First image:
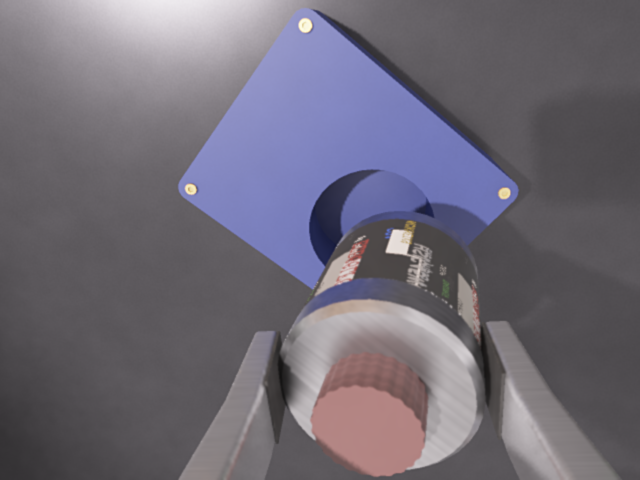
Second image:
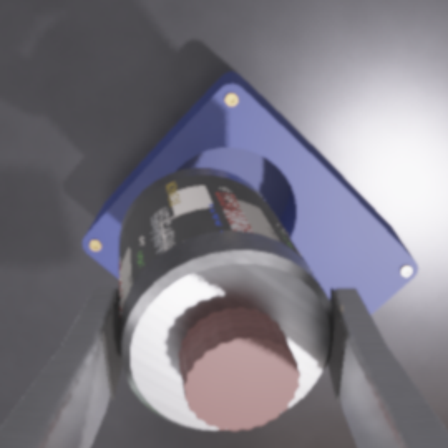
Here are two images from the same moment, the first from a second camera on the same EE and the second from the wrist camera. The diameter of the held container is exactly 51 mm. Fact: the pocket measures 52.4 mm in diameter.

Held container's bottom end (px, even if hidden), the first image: (402, 276)
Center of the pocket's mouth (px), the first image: (371, 230)
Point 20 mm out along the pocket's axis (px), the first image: (372, 250)
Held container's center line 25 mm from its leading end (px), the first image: (393, 313)
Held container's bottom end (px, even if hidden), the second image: (197, 241)
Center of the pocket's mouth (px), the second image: (228, 214)
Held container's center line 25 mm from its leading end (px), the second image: (208, 277)
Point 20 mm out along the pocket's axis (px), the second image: (228, 234)
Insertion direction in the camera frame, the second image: [0.00, -0.44, 0.90]
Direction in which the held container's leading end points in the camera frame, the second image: [-0.18, -0.45, 0.87]
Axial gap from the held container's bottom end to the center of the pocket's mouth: 34.7 mm
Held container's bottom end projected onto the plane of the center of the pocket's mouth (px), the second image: (202, 204)
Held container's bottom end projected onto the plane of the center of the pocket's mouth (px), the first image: (395, 237)
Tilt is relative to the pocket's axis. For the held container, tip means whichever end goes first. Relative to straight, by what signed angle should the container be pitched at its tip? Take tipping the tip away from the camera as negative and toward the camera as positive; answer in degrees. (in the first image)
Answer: +2°
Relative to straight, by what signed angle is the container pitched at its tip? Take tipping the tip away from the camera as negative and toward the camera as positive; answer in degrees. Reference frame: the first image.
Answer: -2°
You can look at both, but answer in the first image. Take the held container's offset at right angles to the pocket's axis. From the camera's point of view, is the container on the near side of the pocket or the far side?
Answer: The far side.
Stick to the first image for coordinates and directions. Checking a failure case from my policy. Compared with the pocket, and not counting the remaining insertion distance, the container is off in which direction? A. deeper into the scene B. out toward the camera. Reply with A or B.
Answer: A
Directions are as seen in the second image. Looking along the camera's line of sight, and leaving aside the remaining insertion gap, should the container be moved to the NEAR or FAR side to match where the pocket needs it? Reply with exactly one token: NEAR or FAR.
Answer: FAR
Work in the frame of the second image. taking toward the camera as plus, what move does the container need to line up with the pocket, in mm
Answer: -3.1 mm
